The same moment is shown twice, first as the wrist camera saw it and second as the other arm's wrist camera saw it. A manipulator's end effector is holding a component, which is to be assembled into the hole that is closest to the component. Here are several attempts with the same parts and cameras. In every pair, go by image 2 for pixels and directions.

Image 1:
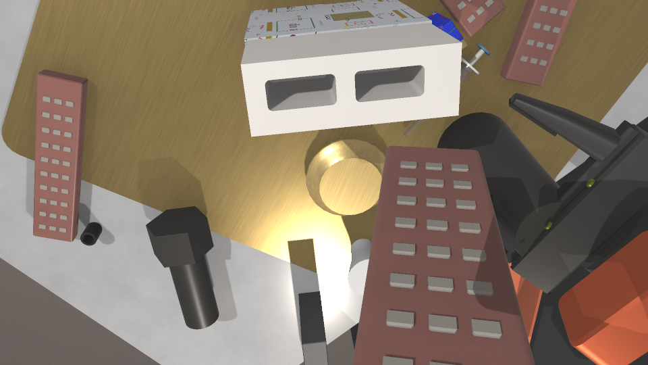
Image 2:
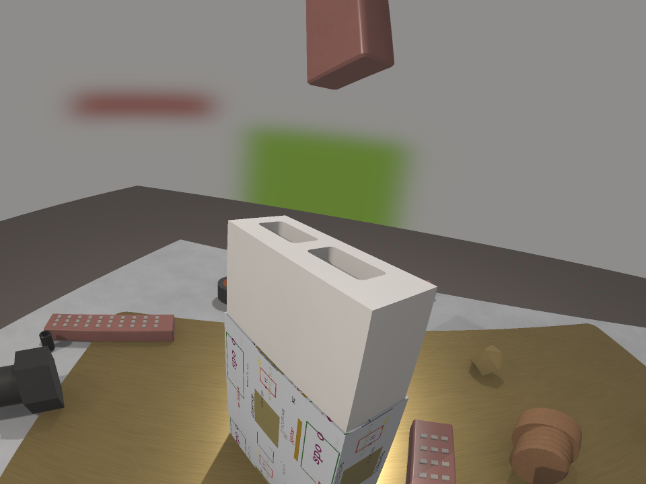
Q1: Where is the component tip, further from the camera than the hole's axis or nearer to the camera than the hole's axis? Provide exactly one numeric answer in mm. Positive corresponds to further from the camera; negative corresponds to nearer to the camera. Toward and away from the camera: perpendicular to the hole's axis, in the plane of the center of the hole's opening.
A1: -7.3
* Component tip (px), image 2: [348, 75]
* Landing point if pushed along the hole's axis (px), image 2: [325, 266]

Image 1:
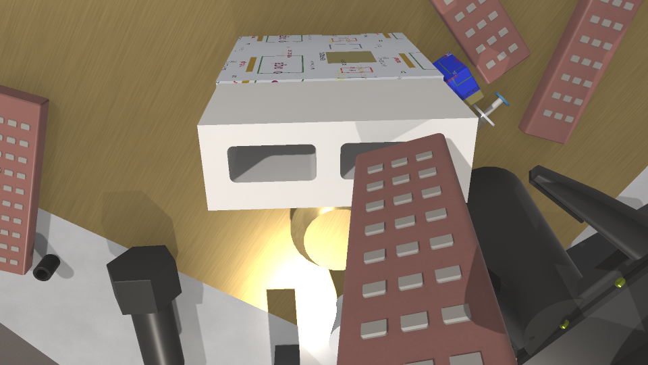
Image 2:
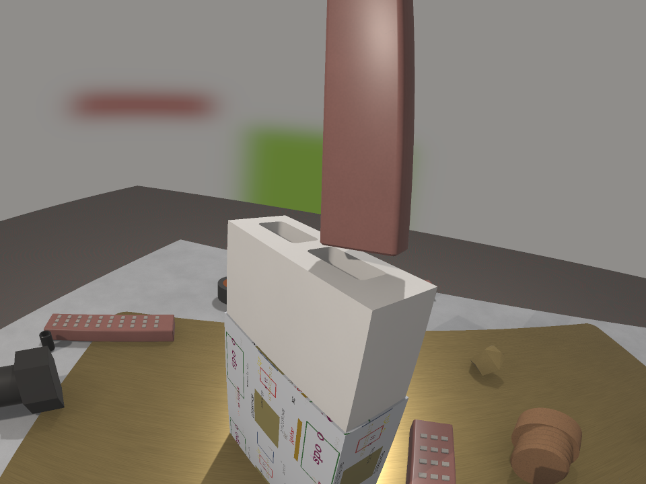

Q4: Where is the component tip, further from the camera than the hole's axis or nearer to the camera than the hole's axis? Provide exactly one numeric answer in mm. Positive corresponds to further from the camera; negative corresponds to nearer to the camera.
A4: -1.5
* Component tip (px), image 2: [363, 247]
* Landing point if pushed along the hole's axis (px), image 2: [360, 265]

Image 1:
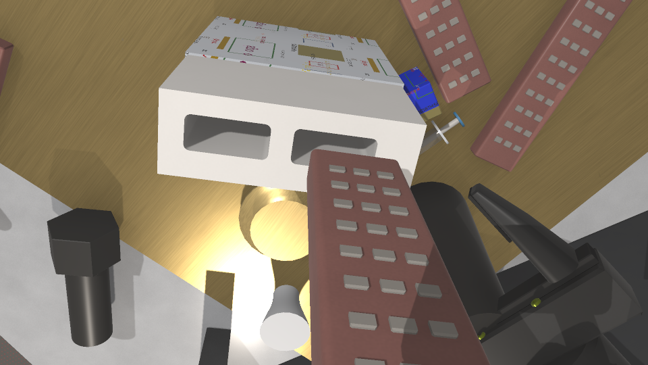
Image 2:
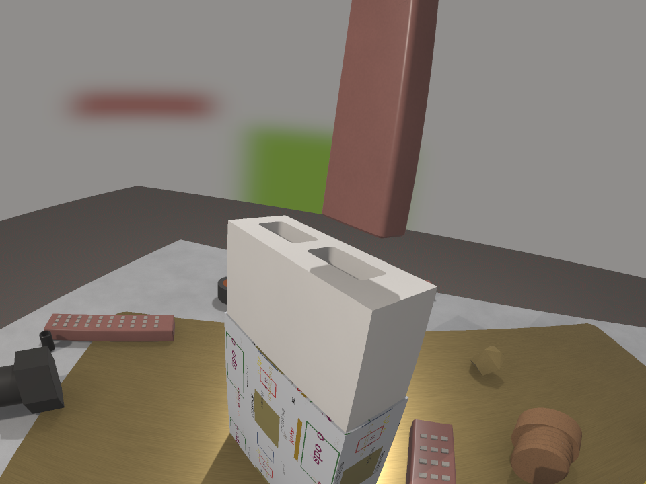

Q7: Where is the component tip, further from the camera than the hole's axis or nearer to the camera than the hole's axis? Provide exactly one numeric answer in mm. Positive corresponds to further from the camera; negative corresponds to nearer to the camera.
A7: -3.8
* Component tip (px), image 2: [361, 225]
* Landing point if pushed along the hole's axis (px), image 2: [355, 266]

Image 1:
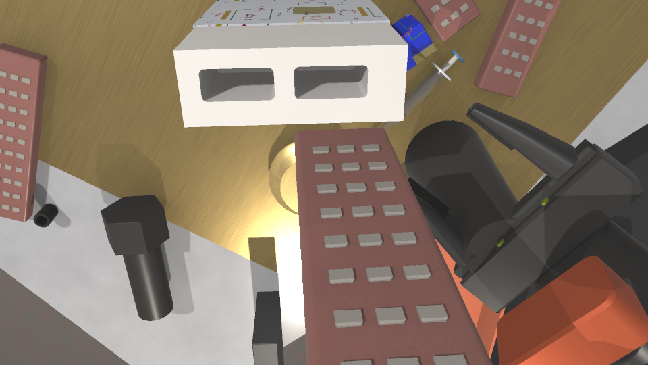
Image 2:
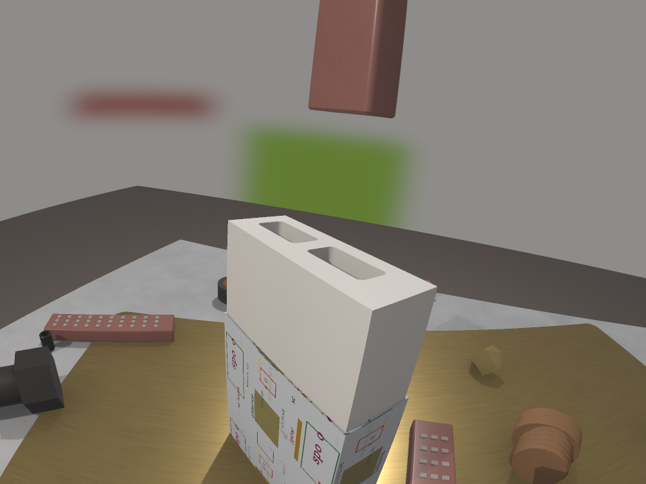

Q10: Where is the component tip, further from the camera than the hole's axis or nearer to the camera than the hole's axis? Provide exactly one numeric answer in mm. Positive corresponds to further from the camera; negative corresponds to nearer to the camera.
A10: -4.5
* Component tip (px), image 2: [348, 113]
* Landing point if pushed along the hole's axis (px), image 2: [330, 263]

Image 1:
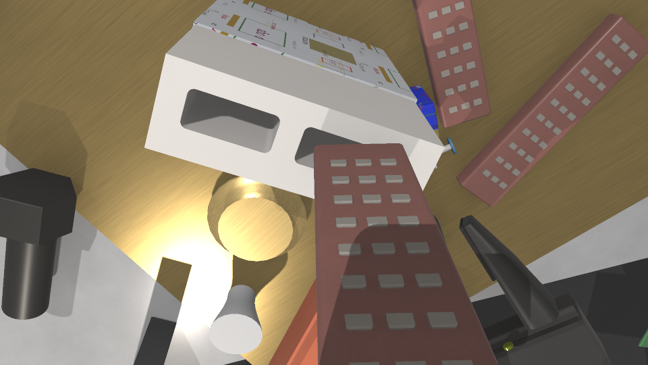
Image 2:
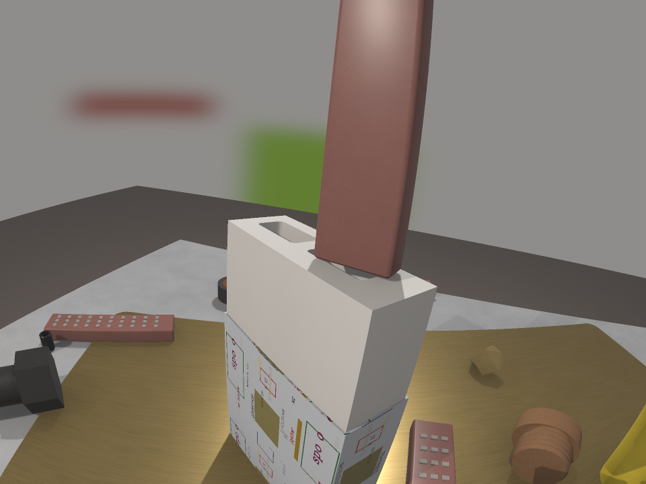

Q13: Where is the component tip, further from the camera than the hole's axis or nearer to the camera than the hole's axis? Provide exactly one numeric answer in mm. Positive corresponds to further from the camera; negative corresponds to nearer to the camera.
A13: -3.1
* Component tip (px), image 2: [357, 263]
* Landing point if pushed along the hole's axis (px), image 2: [356, 266]

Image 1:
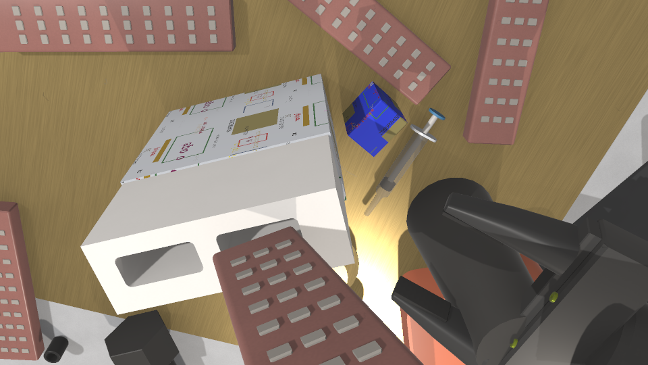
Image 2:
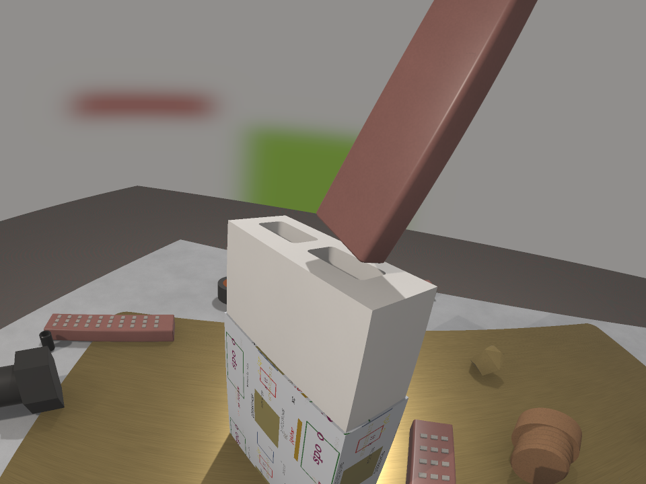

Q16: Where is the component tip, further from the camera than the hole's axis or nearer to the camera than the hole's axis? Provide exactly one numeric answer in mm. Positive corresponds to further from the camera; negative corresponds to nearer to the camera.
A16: +0.3
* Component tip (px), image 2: [348, 238]
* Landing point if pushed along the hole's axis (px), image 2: [344, 261]
